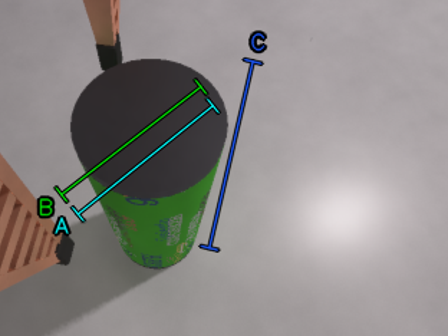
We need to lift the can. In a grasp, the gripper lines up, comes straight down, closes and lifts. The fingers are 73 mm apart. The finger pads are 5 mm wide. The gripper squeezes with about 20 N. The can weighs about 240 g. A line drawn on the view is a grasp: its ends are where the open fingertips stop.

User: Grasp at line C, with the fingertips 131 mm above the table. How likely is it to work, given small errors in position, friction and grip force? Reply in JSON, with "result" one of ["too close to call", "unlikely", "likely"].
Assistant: {"result": "unlikely"}
